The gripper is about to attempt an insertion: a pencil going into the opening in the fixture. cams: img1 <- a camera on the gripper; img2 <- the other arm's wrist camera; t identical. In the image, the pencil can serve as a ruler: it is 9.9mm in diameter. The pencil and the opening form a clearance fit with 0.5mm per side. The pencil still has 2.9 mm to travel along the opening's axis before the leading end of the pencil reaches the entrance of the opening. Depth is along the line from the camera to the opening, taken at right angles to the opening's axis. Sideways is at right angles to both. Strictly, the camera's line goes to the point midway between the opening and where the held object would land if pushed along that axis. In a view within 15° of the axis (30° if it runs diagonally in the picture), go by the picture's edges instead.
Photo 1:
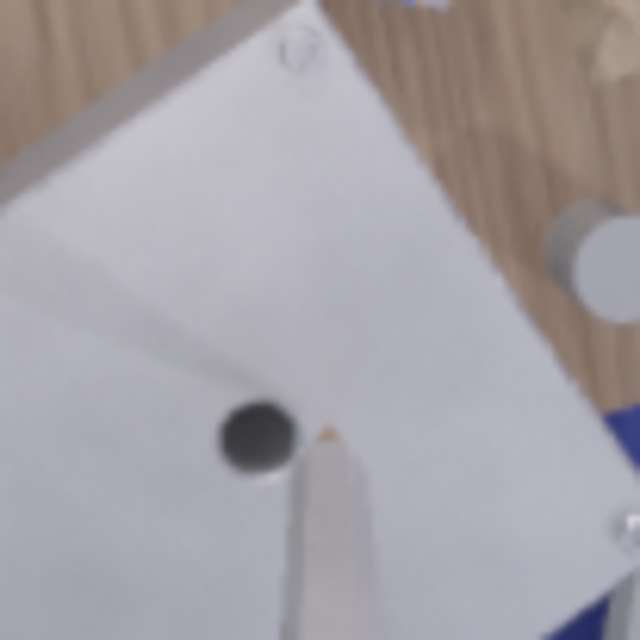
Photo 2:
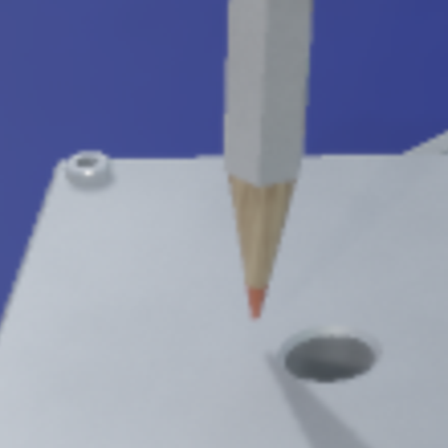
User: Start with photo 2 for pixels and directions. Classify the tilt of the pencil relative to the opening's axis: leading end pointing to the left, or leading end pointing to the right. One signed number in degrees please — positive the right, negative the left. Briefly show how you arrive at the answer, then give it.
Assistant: Leading end at (255, 318)
30 mm back along its center line: (266, 109)
If it were straight, that would be at (236, 93)
The difference has a component of 28.7 px to the right
At about 8.9 px/mm, that's 28.7 / 8.9 = 3.2 mm
Its back end leans asin(3.2 / 30) = 6° that way, so its leading end points to the left
Answer: -6

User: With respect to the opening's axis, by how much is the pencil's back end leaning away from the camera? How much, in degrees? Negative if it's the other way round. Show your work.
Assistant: Leading end at (255, 318)
30 mm back along its center line: (266, 109)
If it were straight, that would be at (236, 93)
The difference has a component of 14.2 px nearer to the camera
At about 3.91 px/mm, that's 14.2 / 3.91 = 3.6 mm
Its back end leans asin(3.6 / 30) = 7° that way, so its leading end points further from the camera
Answer: -7

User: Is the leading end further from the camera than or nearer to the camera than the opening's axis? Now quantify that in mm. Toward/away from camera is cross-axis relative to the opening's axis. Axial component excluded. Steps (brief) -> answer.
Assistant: Photo 2: leading end at (255, 318), opening at (329, 353)
Photo 1: leading end at (329, 429), opening at (259, 440)
Let g be the gap along the axis, d the offset away from photo 2's camera, and s the offset to the right in photo 2
s ≈ -8.6 mm
In photo 2 it looks 4.8 mm out along the axis: 0.84 g + 0.54 d + 0.01 s = 4.8
In photo 1 it looks 2.4 mm out along the axis: 0.3 g + 0.91 d + 0.3 s = 2.4
Solving: g = 2.9 mm, d = 4.5 mm
Answer: further, 4.5 mm
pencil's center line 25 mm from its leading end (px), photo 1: (329, 478)
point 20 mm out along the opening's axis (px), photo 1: (278, 483)
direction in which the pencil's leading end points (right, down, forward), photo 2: [-0.09, 0.77, 0.63]
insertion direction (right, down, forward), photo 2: [0.03, 0.84, 0.54]
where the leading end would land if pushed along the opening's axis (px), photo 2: (257, 338)
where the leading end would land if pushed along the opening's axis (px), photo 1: (325, 423)

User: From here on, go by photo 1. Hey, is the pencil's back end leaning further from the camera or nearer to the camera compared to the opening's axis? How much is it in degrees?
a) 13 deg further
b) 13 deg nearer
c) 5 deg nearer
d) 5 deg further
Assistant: c
